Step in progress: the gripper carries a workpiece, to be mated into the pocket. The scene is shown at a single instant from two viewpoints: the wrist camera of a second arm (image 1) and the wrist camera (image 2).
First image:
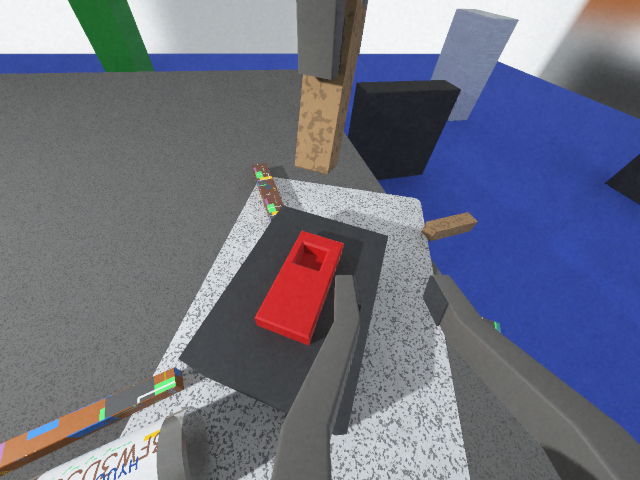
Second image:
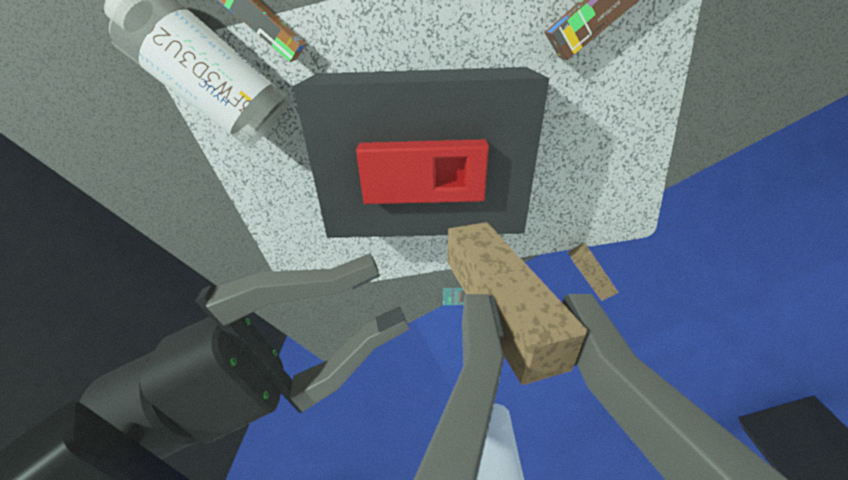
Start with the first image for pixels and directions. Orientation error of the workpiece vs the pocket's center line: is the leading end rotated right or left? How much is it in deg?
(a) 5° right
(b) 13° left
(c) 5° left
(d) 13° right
c
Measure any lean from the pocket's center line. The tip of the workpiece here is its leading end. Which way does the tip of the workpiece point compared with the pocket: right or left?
Left
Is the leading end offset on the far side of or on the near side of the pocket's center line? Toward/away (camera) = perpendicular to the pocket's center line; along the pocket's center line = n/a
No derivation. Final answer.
far side
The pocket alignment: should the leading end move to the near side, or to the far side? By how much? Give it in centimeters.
near side, 0.18 cm
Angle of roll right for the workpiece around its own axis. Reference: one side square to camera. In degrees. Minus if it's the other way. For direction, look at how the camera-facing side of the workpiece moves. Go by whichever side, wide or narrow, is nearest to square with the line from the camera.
-17
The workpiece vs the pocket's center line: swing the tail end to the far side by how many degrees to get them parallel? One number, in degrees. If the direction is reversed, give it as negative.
-16
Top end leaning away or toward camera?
away
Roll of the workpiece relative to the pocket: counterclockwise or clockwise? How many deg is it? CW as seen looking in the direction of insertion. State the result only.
clockwise, 2°
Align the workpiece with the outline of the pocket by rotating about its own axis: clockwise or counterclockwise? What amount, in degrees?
counterclockwise, 2°
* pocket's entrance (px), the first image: (311, 255)
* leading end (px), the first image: (316, 166)
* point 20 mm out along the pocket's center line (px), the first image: (312, 242)
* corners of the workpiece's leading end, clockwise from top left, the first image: (296, 166), (308, 159), (335, 166), (326, 174)
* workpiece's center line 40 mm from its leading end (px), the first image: (327, 91)
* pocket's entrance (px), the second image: (451, 174)
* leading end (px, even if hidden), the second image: (466, 241)
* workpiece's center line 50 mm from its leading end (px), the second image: (515, 307)
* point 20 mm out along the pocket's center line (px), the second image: (452, 185)
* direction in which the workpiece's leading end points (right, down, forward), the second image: [-0.29, -0.52, 0.81]
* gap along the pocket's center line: 9.18 cm
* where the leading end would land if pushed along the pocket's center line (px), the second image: (453, 173)
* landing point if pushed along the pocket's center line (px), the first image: (311, 254)
